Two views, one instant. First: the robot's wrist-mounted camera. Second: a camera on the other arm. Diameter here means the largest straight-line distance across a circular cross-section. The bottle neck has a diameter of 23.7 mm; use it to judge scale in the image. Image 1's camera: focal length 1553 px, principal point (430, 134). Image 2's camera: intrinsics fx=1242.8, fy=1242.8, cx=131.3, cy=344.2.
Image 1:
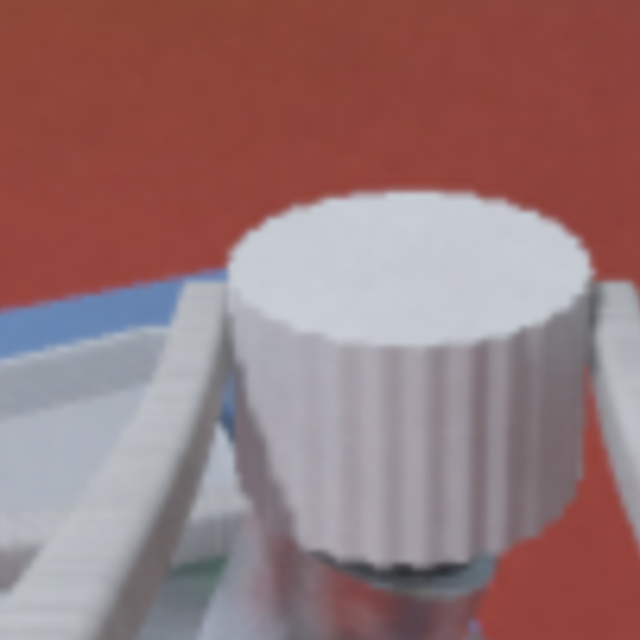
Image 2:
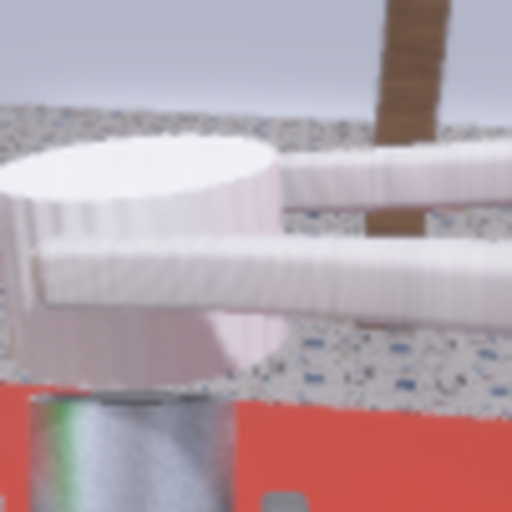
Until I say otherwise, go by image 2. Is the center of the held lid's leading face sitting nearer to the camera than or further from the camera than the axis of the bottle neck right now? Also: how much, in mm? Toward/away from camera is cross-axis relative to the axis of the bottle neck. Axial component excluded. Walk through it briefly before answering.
Image 2: leading end at (148, 337), bottle neck at (131, 395)
Image 1: leading end at (409, 462), bottle neck at (384, 508)
Let g be the gap along the axis, d the offset away from image 2's camera, and s the offset to the right in image 2
s ≈ 1.9 mm
In image 2 it looks 6.5 mm out along the axis: 1.0 g + 0.04 d = 6.5
In image 1 it looks 0.5 mm across the axis (right is positive): 0.86 d + 0.51 s = 0.5
Solving: g = 6.5 mm, d = -0.5 mm
=> Nearer, 0.5 mm

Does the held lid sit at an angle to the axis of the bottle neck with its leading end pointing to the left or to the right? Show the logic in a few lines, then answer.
Leading end at (148, 337)
10 mm back along its center line: (140, 253)
If it were straight, that would be at (148, 249)
The difference has a component of 8.0 px to the left
At about 8.93 px/mm, that's 8.0 / 8.93 = 0.9 mm
Its rear end leans asin(0.9 / 10) = 5° that way, so its leading end points to the right
=> Right

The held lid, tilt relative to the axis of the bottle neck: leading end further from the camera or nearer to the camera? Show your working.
If it were straight, the held lid would be seen about 90° from end-on
It's seen about 70° from end-on
Its rear end leans 90 - 70 = 20° nearer to the camera, so its leading end points further from the camera
=> Further
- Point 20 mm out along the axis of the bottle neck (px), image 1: (461, 325)
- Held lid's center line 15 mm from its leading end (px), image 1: (409, 312)
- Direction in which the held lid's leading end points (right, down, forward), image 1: [-0.01, 0.94, 0.35]
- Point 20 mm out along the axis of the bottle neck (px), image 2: (131, 219)
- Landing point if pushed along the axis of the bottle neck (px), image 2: (148, 395)
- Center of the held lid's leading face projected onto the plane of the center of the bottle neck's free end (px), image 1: (384, 520)

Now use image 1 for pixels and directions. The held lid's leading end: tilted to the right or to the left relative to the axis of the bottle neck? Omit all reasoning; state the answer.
Right

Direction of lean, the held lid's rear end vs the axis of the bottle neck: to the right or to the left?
Left
